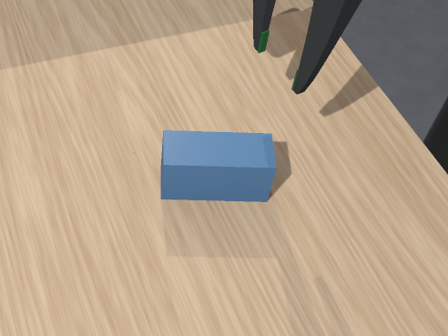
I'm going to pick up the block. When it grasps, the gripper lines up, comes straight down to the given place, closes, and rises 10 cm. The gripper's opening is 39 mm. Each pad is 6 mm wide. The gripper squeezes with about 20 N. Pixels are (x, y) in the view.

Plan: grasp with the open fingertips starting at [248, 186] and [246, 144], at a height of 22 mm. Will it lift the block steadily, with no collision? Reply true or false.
true
